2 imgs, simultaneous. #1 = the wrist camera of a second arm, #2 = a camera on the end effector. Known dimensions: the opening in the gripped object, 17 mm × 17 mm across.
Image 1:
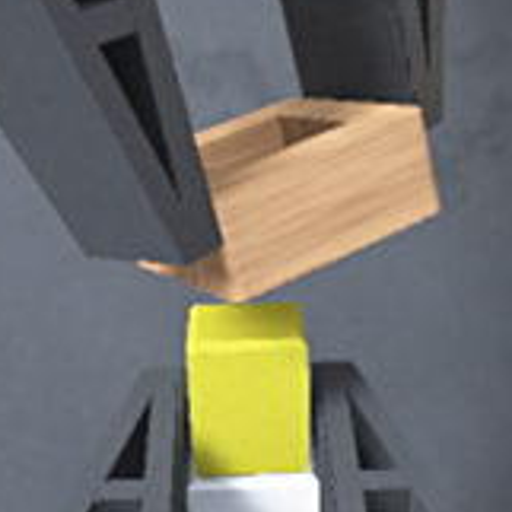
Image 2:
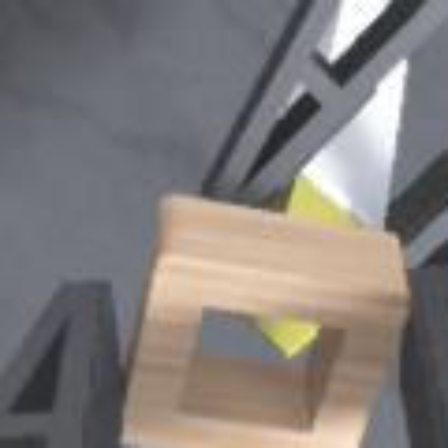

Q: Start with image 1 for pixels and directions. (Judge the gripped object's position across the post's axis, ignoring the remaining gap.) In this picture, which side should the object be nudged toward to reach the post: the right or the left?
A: It should be nudged toward the left.

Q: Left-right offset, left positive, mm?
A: -5 mm

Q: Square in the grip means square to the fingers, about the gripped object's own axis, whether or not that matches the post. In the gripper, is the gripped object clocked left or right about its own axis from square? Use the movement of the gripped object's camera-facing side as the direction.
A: left

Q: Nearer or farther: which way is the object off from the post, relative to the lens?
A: Nearer

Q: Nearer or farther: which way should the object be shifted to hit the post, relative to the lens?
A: Farther

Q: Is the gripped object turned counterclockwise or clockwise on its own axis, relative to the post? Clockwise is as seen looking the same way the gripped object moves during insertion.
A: counterclockwise

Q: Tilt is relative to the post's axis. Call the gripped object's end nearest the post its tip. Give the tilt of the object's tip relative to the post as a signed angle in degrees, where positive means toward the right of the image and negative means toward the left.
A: +12.6°

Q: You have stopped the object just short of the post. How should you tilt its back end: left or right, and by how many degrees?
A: Right, 12.6°
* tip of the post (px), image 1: (246, 321)
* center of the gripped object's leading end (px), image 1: (280, 237)
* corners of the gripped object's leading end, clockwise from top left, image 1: (129, 262), (312, 184), (445, 210), (237, 306)
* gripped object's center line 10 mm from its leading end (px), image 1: (260, 161)
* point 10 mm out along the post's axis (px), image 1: (243, 248)
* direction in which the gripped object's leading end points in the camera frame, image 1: [0.25, 0.88, 0.40]
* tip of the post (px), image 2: (285, 294)
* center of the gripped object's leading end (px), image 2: (256, 308)
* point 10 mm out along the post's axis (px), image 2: (276, 331)
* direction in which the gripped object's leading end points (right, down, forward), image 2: [-0.03, -0.61, 0.79]
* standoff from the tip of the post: 12 mm
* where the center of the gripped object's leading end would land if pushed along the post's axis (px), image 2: (269, 265)
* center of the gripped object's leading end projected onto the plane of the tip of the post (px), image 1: (282, 324)

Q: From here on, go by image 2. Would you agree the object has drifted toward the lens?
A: Yes
